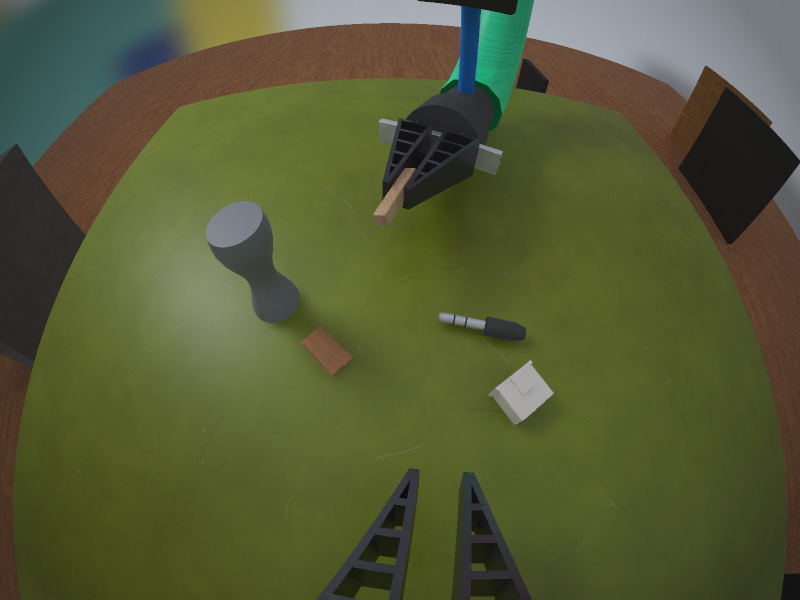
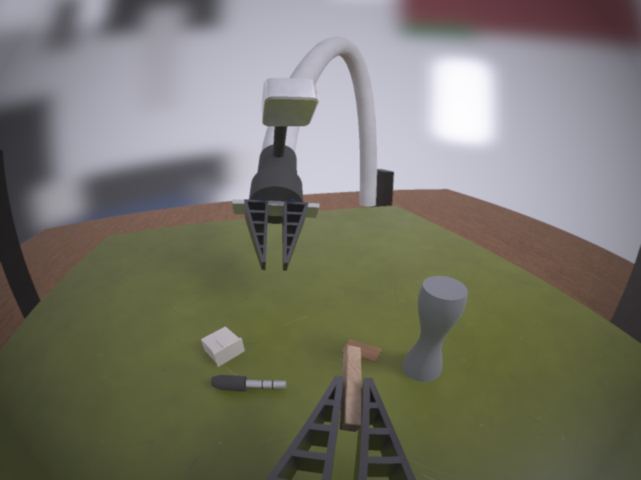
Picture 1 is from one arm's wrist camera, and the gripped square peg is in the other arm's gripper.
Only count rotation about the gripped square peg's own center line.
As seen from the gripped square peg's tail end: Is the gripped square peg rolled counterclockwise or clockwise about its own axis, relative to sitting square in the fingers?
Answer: clockwise
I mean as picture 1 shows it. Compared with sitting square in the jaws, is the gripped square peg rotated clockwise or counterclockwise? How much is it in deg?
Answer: 15° counterclockwise
